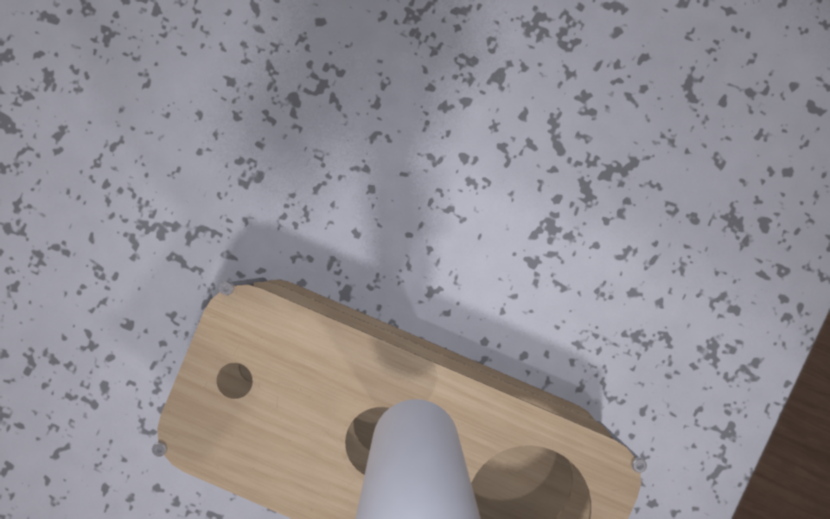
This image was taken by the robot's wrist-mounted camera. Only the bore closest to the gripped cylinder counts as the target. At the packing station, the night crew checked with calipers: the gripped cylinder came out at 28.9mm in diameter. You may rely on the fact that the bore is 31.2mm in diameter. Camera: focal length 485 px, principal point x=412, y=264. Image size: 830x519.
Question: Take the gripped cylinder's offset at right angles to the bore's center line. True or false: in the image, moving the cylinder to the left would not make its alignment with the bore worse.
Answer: True
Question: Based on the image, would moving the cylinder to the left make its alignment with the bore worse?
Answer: No
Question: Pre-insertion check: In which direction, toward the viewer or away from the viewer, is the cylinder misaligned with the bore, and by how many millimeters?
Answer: Toward the viewer, 19.4 mm
